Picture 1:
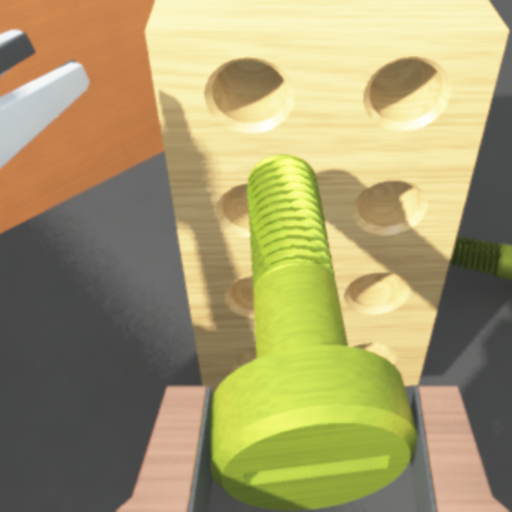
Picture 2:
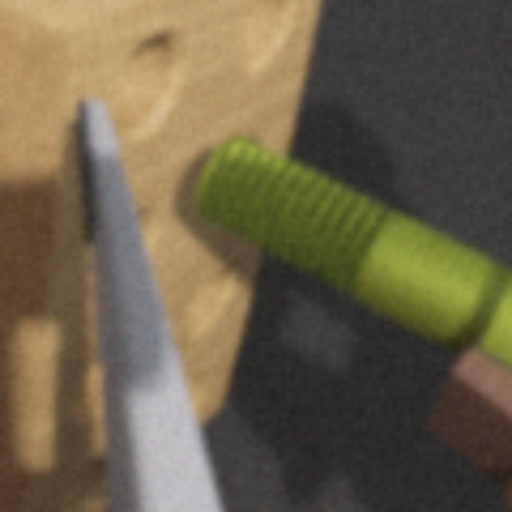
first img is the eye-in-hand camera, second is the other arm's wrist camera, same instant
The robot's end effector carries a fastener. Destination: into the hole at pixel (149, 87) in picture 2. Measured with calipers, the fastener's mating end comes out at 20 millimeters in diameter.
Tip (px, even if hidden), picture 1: (281, 179)
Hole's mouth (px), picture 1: (249, 96)
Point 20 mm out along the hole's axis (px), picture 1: (247, 139)
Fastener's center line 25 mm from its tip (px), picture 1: (289, 244)
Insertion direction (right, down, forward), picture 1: [-0.06, -0.62, 0.78]
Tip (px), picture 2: (219, 175)
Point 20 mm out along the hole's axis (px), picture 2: (227, 128)
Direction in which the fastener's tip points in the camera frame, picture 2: [-0.75, -0.40, 0.52]
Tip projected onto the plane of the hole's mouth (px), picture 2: (164, 144)
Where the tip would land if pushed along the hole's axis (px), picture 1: (280, 146)
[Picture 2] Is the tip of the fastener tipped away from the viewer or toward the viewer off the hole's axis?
Toward
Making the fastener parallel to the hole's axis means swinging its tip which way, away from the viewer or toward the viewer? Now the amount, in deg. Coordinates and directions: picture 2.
3° away
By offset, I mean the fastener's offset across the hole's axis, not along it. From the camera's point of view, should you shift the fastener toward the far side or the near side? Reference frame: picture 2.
The near side
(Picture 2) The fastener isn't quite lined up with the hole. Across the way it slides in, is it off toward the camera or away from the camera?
away
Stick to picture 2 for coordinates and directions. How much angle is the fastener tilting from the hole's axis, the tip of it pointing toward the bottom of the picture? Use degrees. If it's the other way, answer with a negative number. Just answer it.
2
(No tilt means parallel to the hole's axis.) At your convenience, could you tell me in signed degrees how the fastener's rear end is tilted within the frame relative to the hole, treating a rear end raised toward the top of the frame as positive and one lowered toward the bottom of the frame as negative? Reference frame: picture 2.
+2°
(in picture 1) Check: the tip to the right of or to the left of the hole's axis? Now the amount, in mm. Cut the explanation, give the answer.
9 mm right
